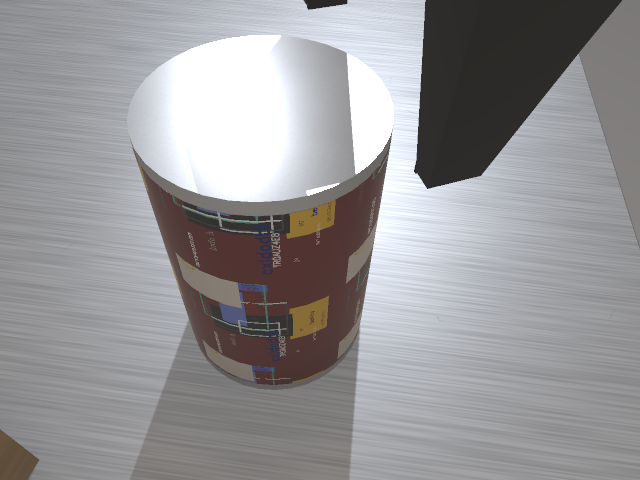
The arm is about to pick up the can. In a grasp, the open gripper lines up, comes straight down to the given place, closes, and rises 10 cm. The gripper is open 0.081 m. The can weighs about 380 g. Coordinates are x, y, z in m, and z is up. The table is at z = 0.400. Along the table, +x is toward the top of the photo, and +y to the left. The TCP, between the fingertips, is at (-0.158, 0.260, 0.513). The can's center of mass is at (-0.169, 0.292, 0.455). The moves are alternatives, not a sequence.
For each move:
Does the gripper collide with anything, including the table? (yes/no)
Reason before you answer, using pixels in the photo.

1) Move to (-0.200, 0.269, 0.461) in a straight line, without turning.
Path of the gripper's tip: (375, 74) to (340, 294)
Height above the table: 0.113 m to 0.061 m
After 0.019 m, a finger hits the can at (295, 37).
Answer: yes

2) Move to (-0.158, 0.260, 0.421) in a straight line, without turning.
Path of the gripper's tip: (375, 74) to (352, 261)
Height above the table: 0.113 m to 0.021 m
After 0.080 m, the body of the gripper hits the can at (331, 46).
Answer: yes
